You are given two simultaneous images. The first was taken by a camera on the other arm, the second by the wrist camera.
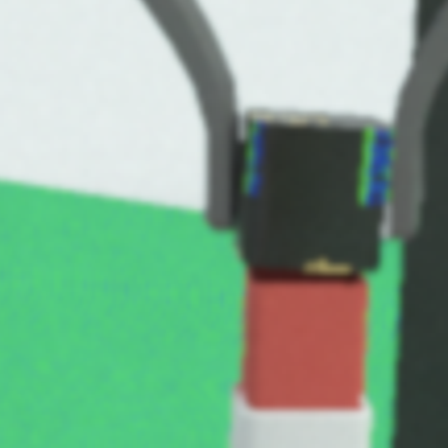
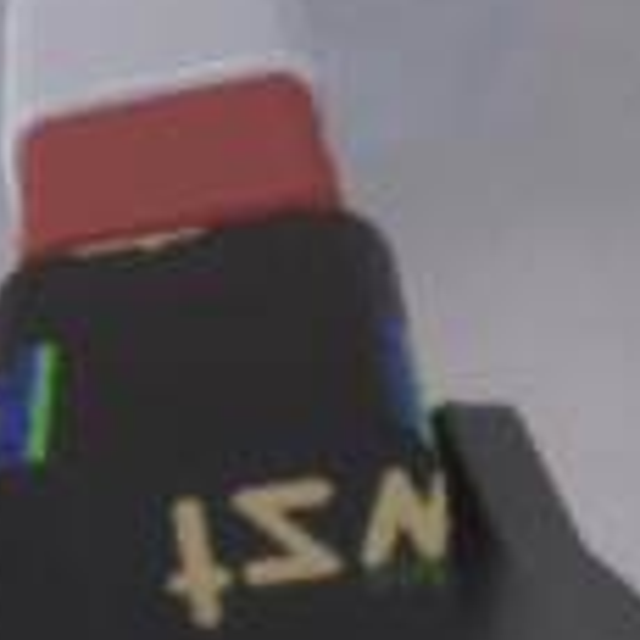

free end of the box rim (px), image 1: (305, 273)
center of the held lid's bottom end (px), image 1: (304, 258)
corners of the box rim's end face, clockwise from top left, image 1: (243, 261), (356, 263), (371, 286), (252, 284)
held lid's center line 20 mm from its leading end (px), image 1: (315, 143)
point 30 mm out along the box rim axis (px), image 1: (313, 99)
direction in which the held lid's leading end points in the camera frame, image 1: [-0.08, 0.99, 0.13]
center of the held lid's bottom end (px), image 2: (204, 378)
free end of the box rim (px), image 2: (196, 335)
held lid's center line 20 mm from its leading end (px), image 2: (210, 556)
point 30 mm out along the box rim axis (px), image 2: (234, 595)
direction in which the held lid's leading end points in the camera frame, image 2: [0.11, -0.54, 0.83]
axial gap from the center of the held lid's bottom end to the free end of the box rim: 2.2 mm
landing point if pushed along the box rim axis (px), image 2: (201, 361)
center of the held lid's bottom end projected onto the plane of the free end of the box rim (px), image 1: (304, 271)

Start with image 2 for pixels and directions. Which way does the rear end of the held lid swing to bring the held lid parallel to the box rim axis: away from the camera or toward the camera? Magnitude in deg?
toward, 1°

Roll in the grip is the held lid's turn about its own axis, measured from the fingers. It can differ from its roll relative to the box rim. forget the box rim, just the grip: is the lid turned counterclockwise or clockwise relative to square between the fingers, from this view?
counterclockwise

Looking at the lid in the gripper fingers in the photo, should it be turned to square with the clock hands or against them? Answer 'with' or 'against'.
with

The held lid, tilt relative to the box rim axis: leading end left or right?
right

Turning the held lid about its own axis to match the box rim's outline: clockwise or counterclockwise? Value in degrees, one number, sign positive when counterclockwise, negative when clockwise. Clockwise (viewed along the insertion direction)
0

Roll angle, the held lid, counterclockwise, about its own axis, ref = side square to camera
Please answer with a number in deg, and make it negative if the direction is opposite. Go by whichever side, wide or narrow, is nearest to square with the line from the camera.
7

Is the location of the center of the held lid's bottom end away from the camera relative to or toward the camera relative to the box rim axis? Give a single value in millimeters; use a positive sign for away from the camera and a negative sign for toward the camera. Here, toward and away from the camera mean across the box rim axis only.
1.8

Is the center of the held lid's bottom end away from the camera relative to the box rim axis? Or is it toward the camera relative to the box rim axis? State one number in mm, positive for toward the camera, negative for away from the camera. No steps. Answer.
-1.8

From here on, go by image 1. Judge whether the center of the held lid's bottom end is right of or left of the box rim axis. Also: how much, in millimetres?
left, 0.3 mm

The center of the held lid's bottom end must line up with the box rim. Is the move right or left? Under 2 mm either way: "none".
none

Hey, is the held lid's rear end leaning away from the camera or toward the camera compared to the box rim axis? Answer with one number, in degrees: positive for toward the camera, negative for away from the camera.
-2

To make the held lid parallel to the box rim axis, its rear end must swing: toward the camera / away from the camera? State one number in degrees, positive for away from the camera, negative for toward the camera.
-2
